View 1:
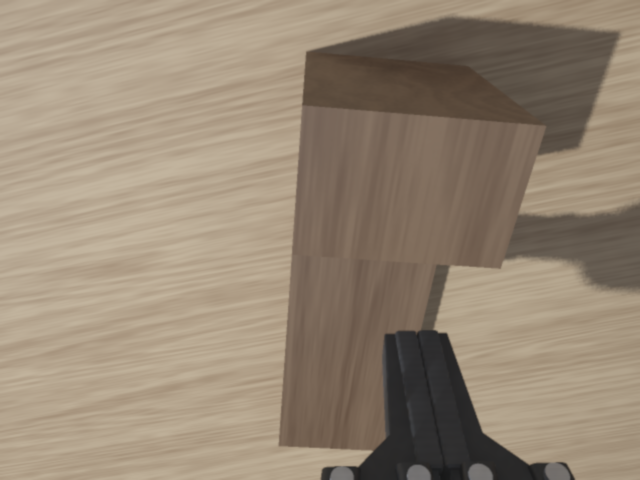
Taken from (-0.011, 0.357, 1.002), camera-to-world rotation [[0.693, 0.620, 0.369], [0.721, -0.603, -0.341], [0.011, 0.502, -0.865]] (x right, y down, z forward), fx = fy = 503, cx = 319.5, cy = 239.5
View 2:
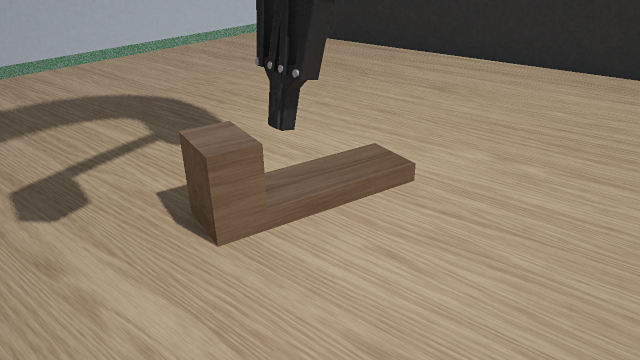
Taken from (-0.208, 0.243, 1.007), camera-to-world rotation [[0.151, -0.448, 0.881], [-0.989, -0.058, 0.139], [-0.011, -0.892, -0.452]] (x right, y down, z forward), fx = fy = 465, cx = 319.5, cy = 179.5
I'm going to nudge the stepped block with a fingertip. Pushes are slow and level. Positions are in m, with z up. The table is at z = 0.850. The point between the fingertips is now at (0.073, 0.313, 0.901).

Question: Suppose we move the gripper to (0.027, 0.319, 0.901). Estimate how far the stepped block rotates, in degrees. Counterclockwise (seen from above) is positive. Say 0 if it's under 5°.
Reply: 0

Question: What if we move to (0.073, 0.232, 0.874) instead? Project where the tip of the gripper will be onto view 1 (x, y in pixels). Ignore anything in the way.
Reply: (228, 412)

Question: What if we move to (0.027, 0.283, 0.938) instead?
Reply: (172, 429)

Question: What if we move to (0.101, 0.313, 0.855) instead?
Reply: (441, 303)
